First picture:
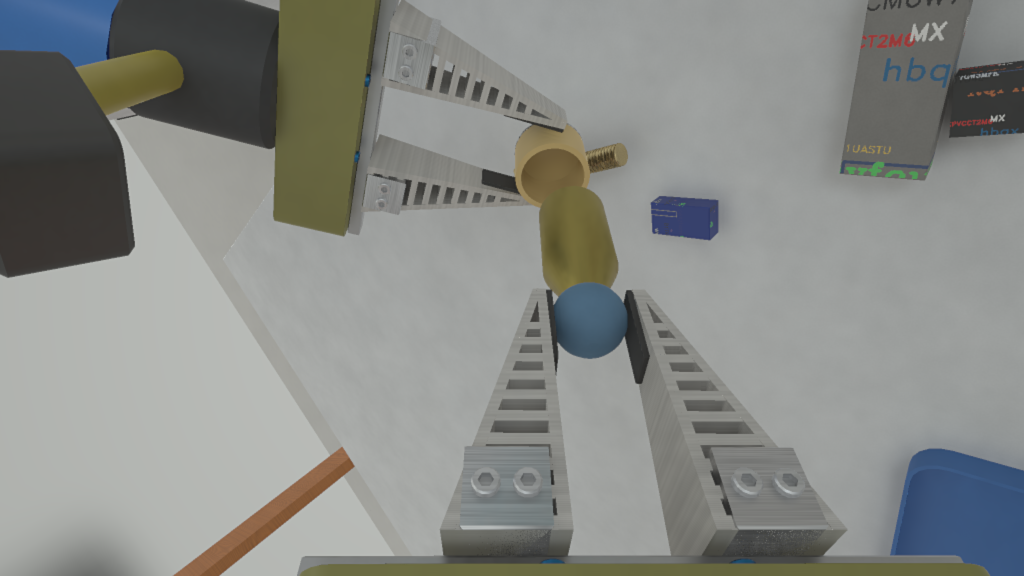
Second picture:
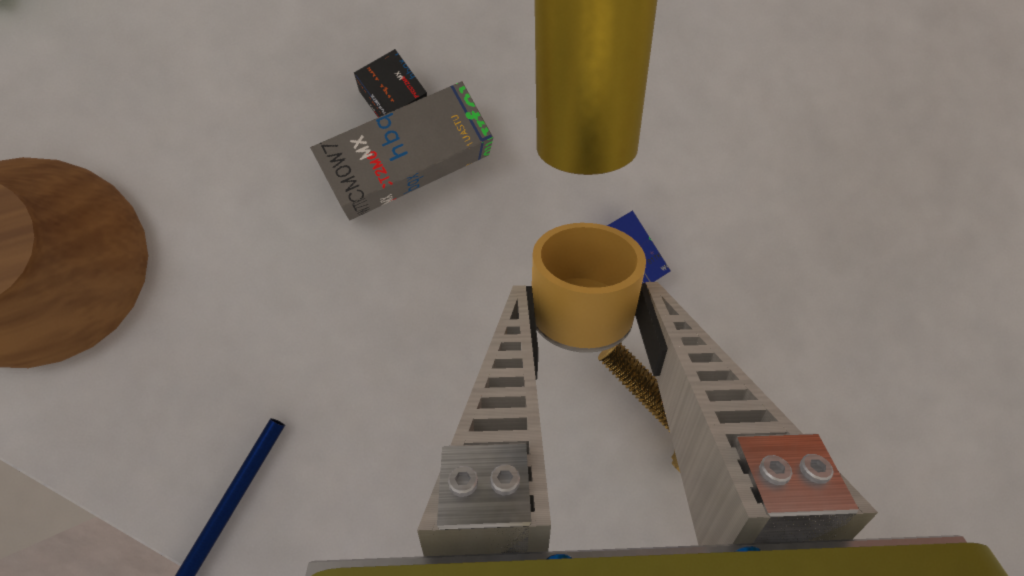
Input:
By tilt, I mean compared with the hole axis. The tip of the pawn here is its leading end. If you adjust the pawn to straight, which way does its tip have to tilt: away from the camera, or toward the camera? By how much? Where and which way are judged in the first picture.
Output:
Toward the camera, 3.2 degrees

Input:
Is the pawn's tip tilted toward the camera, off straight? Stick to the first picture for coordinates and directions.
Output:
No.

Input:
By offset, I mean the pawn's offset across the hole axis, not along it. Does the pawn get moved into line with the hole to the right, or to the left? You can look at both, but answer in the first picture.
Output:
left

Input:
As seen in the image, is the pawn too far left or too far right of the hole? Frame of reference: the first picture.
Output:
Too far right

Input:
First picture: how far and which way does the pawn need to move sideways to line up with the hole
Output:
5.3 mm left
